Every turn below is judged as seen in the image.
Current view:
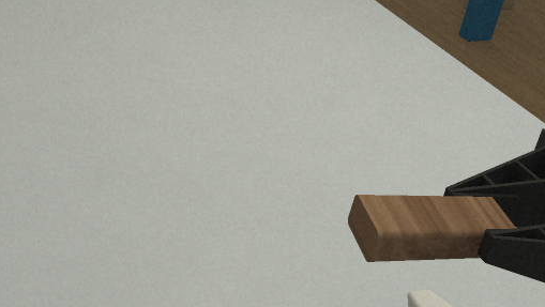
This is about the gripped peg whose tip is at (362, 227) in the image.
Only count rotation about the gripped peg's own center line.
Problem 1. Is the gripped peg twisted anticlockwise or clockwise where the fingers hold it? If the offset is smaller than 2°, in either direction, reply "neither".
Clockwise
